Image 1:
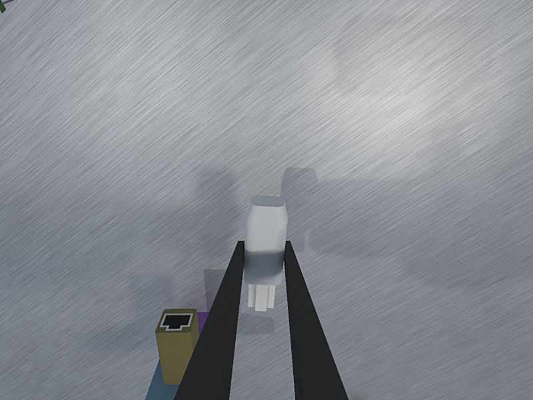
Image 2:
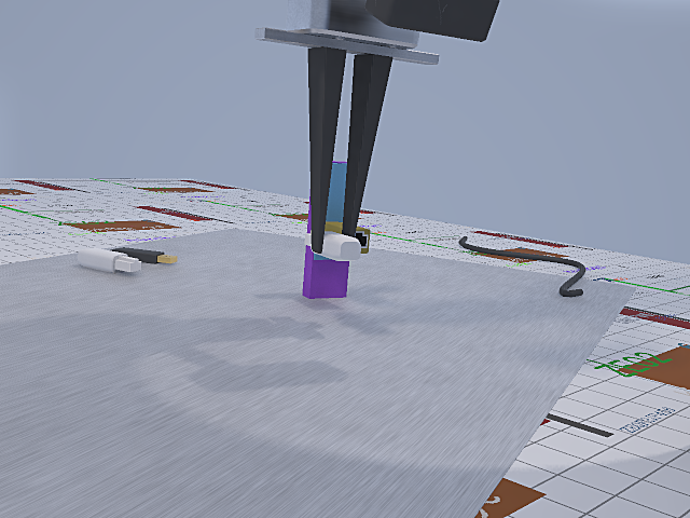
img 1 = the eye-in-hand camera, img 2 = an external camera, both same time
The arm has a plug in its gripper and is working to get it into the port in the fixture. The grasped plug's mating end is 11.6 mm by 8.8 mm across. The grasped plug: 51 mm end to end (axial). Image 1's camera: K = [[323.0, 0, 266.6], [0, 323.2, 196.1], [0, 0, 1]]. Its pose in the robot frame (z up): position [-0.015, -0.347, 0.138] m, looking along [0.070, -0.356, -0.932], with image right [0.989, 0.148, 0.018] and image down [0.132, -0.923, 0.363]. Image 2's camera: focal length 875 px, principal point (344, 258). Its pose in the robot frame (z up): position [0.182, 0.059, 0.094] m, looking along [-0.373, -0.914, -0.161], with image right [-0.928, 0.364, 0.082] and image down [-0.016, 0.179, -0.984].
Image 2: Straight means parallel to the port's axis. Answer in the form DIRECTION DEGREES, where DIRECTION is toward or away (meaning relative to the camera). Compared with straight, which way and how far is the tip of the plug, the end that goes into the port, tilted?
away 4
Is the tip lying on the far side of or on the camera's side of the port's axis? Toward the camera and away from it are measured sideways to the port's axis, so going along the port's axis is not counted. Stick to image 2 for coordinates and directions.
Camera's side
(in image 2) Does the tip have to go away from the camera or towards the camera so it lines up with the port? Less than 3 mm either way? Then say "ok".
Away
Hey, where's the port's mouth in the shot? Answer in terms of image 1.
(176, 320)
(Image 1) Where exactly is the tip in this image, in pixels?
(260, 302)
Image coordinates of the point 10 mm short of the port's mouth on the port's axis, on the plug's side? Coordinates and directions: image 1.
(174, 303)
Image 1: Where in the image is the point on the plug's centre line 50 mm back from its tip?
(267, 204)
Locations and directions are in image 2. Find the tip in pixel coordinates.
(313, 239)
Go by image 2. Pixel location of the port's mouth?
(358, 241)
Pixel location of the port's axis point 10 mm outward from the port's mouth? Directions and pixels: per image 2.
(366, 243)
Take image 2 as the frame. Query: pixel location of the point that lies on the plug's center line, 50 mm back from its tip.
(349, 250)
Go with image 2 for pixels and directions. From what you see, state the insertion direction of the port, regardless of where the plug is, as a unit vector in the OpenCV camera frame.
[-0.50, -0.18, 0.85]
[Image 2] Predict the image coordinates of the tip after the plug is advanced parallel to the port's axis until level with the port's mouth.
(304, 236)
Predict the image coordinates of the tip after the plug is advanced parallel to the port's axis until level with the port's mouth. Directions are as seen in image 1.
(260, 324)
